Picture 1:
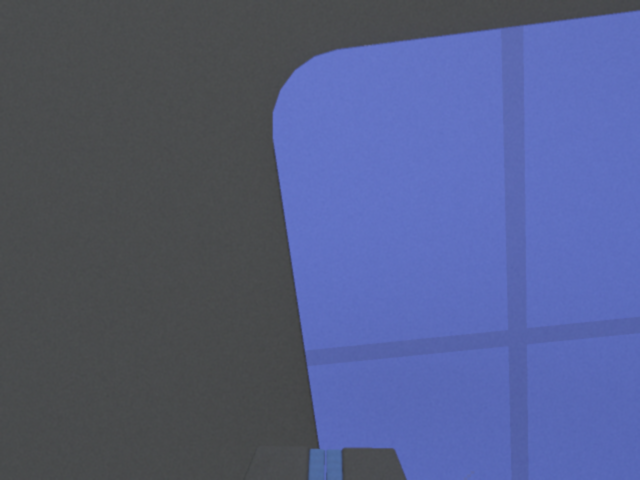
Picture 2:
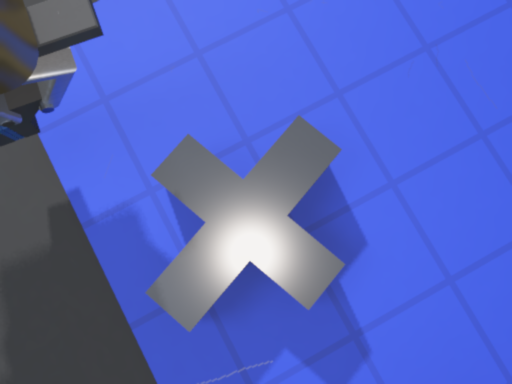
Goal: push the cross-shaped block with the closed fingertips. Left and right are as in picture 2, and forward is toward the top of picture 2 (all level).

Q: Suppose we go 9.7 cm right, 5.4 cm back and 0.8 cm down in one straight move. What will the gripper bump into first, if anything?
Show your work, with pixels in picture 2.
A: Path of the gripper's tip: [14, 119] to [243, 248]
Height above the table: 3.0 cm to 2.1 cm
After 5.6 cm, a finger hits the cross-shaped block at [150, 174].
Answer: The cross-shaped block
